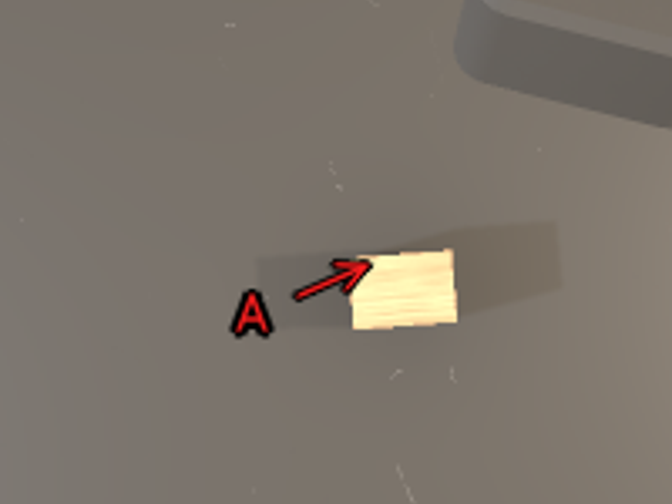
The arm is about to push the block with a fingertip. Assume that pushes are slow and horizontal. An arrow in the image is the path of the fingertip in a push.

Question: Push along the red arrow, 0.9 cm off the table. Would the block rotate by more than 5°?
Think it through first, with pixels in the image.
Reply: The push goes from (298, 296) to (365, 266).
In the image, it goes mostly right.
The center of mass is at (401, 289).
The push's line passes above the center of mass.
Pushing right, above the center of mass, turns it clockwise.
Answer: Yes.
